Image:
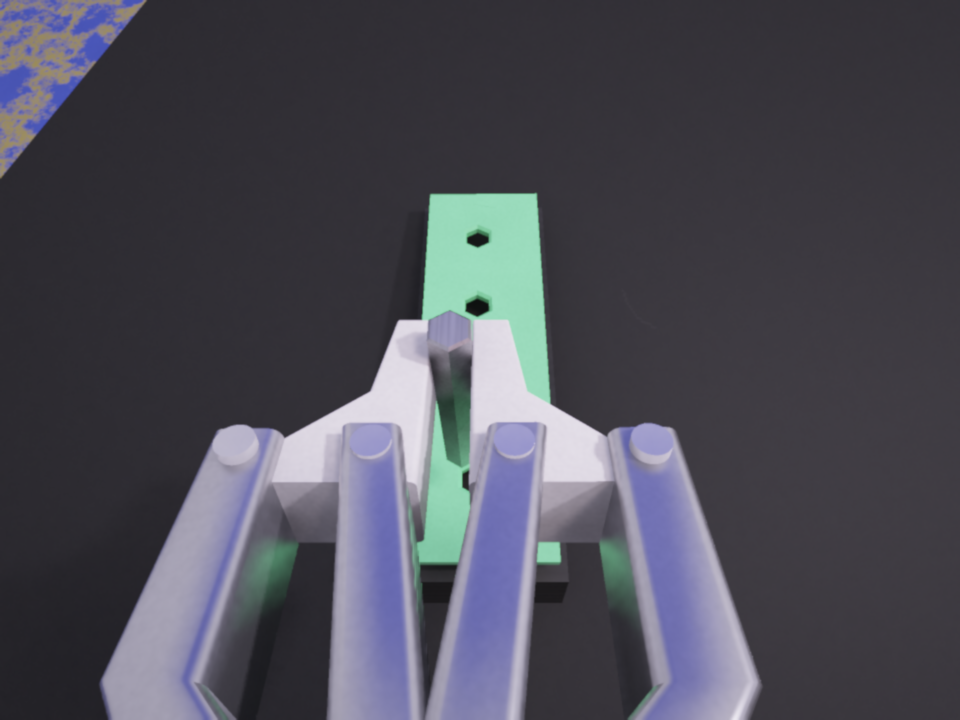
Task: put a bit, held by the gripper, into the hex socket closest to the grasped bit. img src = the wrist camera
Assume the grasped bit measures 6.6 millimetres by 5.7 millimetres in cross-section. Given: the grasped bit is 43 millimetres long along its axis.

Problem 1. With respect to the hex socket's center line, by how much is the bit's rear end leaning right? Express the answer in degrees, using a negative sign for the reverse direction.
0

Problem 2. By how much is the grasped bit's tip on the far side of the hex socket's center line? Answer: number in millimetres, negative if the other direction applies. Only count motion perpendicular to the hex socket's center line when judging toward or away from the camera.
-1

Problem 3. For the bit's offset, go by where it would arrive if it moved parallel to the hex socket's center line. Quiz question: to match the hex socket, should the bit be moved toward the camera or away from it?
Away from it
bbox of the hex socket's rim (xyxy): [461, 463, 490, 493]
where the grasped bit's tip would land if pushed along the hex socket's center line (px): (465,483)
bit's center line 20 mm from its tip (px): (457,405)
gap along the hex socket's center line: 18 mm
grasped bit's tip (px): (462,452)
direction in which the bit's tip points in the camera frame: [0.01, 0.51, 0.86]
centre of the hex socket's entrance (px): (476,478)
